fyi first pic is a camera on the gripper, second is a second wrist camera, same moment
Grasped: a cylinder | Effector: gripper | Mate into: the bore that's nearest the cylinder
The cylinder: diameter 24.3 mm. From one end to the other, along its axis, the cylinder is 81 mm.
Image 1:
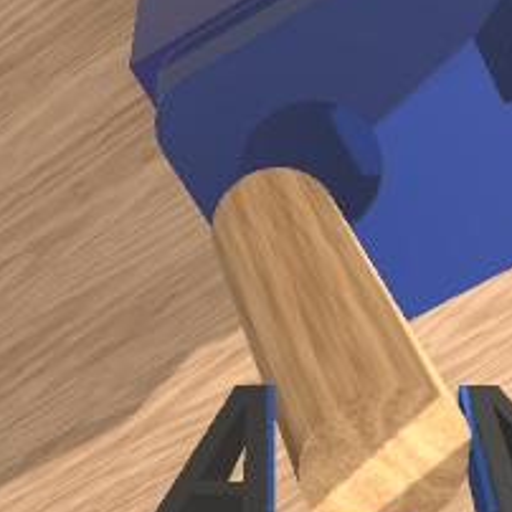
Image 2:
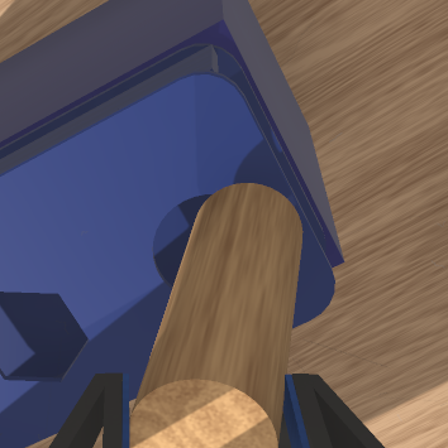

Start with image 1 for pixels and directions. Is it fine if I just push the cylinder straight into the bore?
Not yet. Tilt the cylinder's back end 7 degrees left, pivoting on its tip. Move the cylinder 8.7 mm right and 6.5 mm to the near side. Then guide it straight in.
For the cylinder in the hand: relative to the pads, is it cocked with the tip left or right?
left
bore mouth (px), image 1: [311, 171]
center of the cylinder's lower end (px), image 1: [275, 228]
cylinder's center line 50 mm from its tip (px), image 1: [334, 353]
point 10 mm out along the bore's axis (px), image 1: [315, 191]
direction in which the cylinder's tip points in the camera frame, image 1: [-0.20, -0.51, 0.84]
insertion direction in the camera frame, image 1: [-0.07, -0.53, 0.85]
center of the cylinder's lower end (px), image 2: [247, 234]
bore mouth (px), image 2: [212, 250]
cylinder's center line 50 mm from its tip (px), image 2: [223, 346]
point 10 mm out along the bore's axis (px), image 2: [212, 269]
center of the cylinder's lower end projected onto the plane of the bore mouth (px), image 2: [246, 219]
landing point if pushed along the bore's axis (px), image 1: [272, 211]
